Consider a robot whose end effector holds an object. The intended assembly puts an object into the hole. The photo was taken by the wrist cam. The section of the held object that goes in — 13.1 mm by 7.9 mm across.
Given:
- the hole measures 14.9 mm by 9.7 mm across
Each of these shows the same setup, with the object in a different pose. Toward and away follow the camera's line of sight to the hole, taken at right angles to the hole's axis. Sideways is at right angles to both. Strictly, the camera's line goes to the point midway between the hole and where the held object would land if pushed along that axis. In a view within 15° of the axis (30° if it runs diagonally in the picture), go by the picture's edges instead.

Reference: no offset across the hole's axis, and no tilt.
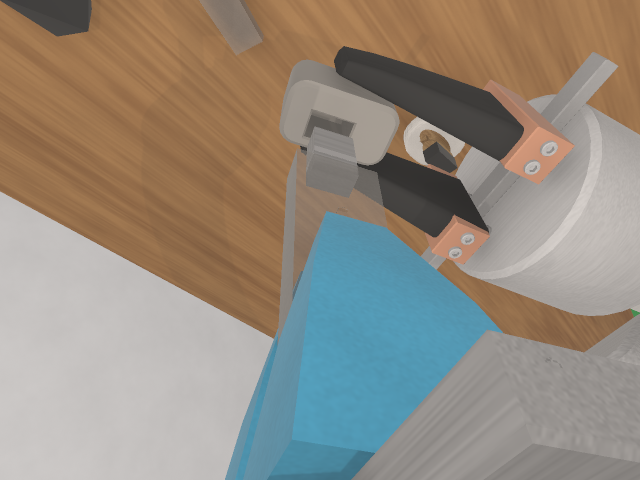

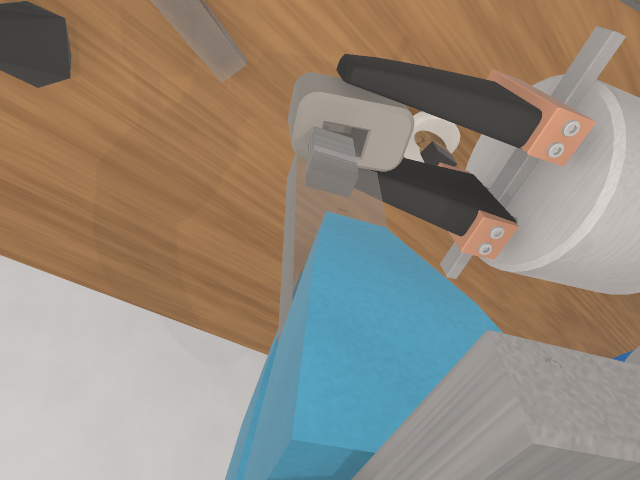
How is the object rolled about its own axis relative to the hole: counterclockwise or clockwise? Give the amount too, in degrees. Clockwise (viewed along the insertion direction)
6 deg clockwise
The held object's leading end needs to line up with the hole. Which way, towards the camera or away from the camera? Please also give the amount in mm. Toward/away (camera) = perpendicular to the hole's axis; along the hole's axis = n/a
1.7 mm away
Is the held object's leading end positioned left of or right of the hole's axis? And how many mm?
4.4 mm left
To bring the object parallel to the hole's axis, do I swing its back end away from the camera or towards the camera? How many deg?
1 deg towards
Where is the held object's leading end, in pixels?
(329, 142)
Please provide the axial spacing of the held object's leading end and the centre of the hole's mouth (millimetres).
0.9

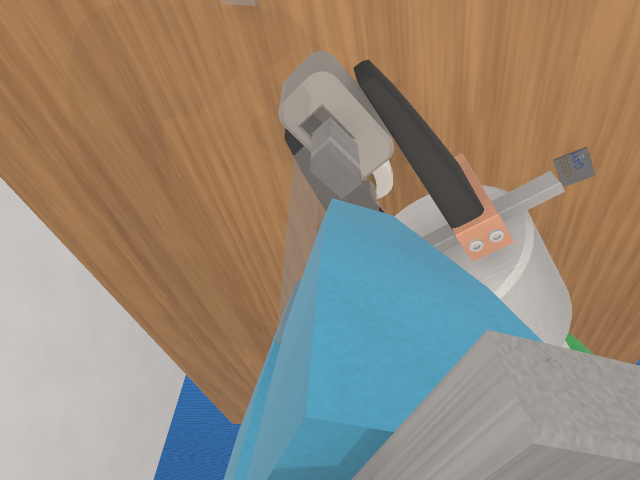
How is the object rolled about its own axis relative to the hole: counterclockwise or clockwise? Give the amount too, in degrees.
1 deg counterclockwise
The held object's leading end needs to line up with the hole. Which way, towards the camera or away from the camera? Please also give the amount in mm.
1.0 mm towards
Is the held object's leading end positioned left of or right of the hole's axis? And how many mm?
2.7 mm right
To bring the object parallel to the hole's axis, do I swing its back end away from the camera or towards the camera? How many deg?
1 deg towards
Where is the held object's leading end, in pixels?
(335, 137)
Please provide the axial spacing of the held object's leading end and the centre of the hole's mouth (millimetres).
2.0

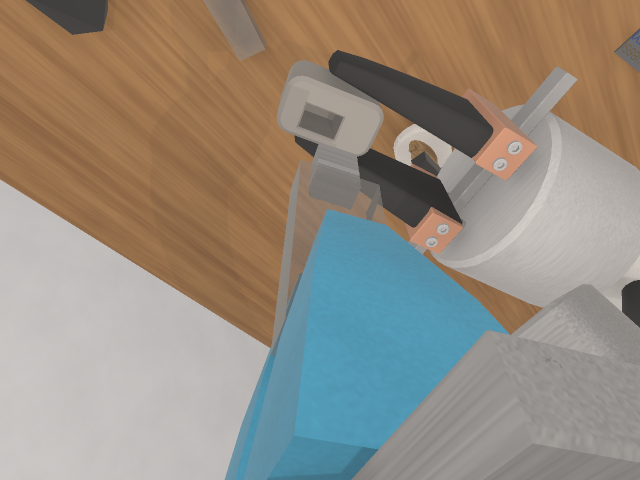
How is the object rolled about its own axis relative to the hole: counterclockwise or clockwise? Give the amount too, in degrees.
3 deg counterclockwise
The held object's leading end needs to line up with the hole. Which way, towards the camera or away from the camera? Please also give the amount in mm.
1.9 mm towards
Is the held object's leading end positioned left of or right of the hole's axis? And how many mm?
4.4 mm right
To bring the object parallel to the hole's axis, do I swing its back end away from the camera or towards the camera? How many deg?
3 deg away
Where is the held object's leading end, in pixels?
(333, 158)
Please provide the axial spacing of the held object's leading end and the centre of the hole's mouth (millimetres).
27.7

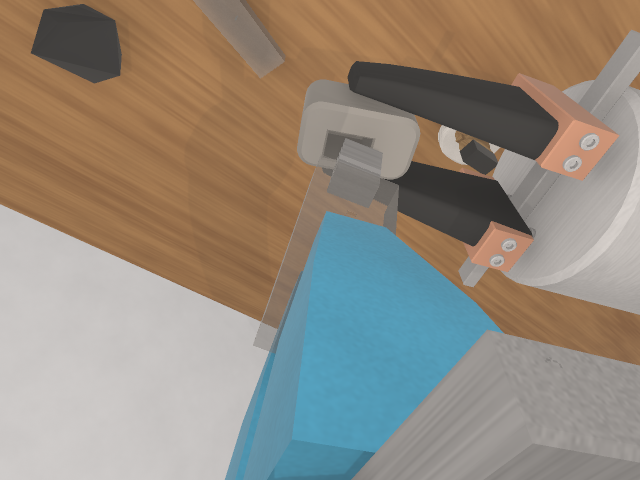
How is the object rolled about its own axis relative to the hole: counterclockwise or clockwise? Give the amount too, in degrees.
8 deg clockwise
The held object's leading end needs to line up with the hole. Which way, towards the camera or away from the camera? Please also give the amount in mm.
1.2 mm towards
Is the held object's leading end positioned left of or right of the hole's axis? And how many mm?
3.8 mm right
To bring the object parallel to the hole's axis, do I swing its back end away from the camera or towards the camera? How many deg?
4 deg away
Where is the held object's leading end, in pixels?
(359, 155)
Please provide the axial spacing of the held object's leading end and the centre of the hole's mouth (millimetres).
2.6

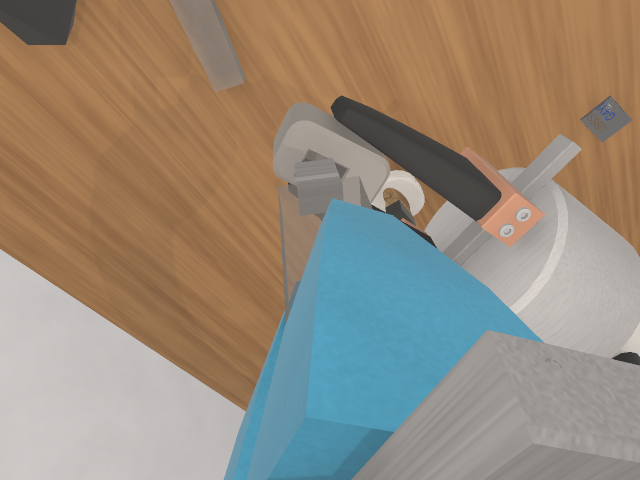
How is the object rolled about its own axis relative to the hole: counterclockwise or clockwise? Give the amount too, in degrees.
33 deg counterclockwise
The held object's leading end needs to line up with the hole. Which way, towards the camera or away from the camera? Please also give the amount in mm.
1.7 mm away
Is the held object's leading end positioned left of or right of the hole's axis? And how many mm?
2.4 mm left
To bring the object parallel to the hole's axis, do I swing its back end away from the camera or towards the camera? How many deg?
2 deg away
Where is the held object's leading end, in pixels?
(314, 171)
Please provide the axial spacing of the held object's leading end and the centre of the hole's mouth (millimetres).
1.6

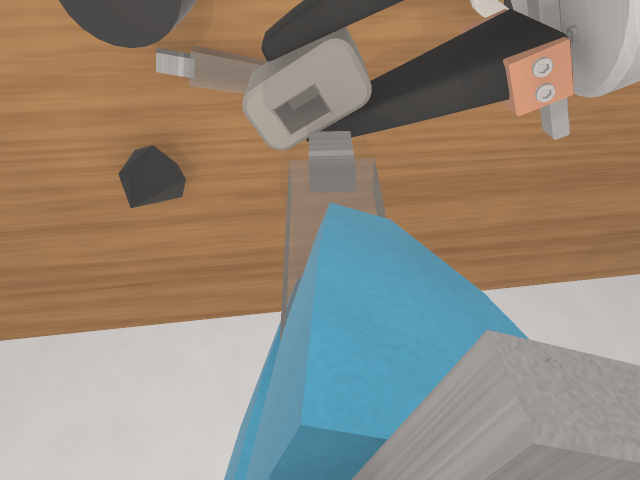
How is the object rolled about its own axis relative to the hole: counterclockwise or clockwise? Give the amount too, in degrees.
30 deg clockwise
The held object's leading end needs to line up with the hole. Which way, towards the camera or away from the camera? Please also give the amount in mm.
9.4 mm towards
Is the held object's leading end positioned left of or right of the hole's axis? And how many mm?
8.8 mm right
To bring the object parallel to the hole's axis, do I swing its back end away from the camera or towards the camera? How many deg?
0 deg
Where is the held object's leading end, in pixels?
(329, 142)
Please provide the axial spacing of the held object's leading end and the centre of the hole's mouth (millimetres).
2.4

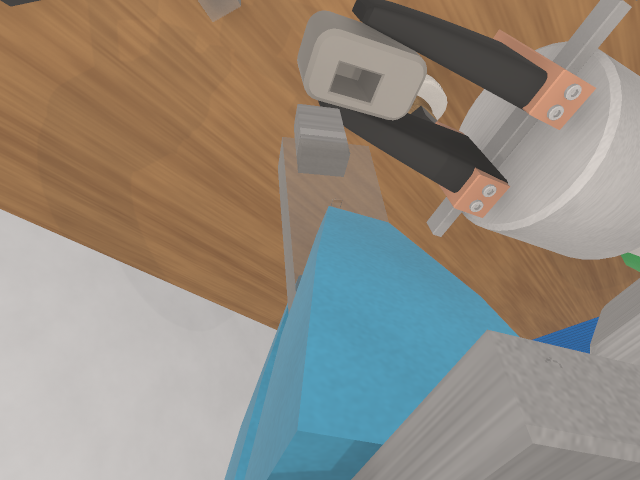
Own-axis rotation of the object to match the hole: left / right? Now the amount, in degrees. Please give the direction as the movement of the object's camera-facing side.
9 deg right
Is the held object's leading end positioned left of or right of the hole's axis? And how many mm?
15.6 mm left
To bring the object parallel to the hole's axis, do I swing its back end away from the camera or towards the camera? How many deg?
4 deg towards
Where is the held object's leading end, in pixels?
(316, 117)
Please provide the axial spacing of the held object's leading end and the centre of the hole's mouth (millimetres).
11.6
